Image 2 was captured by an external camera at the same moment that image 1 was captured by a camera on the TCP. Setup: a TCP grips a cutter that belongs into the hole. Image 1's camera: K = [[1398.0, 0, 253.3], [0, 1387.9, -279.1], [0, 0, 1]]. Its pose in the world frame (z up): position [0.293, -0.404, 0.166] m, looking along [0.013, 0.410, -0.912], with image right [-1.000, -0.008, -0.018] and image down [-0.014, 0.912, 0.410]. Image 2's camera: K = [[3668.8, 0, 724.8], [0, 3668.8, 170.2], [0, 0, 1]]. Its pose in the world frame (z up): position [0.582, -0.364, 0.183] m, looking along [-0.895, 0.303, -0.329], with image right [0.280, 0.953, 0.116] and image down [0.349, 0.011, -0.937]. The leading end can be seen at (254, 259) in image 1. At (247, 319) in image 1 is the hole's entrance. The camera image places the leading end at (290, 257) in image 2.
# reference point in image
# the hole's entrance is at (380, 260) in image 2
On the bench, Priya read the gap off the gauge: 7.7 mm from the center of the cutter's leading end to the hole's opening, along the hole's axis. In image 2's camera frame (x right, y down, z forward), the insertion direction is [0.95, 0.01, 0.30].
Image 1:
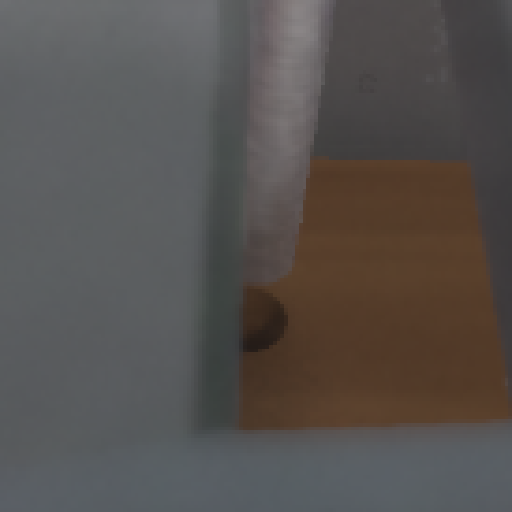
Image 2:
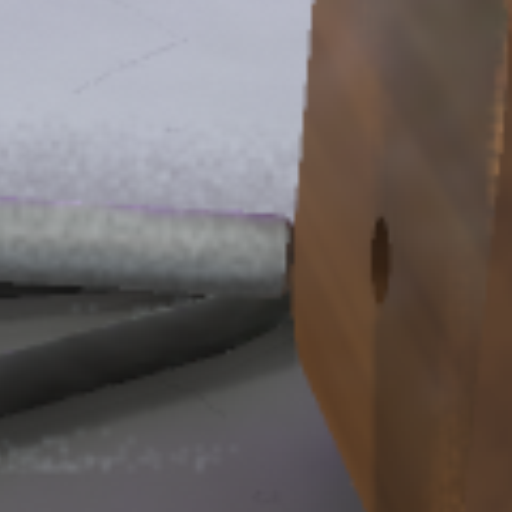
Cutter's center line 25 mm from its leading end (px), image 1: (285, 45)
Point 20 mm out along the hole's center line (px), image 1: (248, 155)
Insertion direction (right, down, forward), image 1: [-0.01, 0.91, 0.41]
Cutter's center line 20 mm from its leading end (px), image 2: (52, 242)
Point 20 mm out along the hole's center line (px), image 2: (147, 259)
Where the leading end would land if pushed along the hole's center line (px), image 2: (378, 257)
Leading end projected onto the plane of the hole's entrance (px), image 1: (253, 319)
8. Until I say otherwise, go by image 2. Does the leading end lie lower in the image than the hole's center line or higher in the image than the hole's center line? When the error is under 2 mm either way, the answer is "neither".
neither
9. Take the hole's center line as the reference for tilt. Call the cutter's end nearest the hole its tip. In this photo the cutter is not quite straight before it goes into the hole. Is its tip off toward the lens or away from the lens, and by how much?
Toward the lens, 5°
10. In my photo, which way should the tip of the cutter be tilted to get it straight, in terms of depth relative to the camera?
Away from the camera
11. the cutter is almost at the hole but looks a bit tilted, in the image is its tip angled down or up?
its tip is angled down.
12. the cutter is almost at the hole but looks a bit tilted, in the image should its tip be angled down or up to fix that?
its tip should be angled up.
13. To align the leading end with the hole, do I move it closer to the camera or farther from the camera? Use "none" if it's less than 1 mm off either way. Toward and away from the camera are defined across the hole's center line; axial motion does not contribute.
none
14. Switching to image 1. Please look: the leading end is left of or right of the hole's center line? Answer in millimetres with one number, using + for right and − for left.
1
